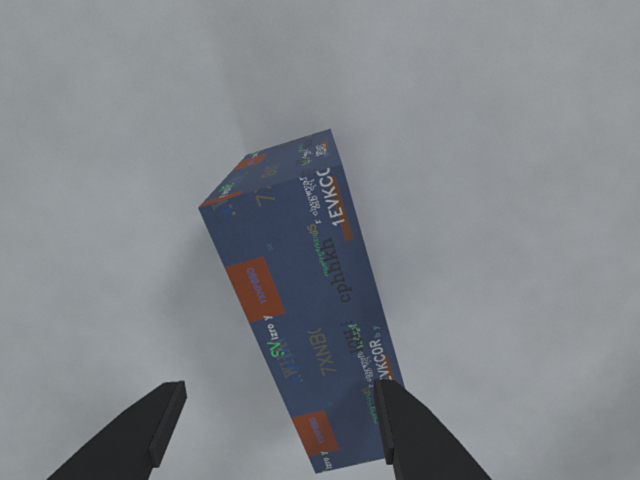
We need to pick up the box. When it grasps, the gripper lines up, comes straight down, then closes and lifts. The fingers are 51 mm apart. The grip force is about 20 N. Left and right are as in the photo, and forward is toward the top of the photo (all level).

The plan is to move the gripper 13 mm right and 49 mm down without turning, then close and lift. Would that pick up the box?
Yes

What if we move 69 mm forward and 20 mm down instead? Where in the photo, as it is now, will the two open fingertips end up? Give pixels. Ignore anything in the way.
(174, 116) and (376, 115)

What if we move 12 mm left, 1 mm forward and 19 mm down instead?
(164, 341) and (326, 339)

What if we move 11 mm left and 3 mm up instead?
(141, 396) and (333, 394)

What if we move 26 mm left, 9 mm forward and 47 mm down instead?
(151, 276) and (287, 275)

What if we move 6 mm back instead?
(189, 405) and (372, 403)

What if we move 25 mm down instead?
(209, 332) and (362, 330)

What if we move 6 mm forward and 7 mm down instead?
(190, 352) and (371, 350)

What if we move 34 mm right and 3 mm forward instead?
(309, 377) and (497, 376)
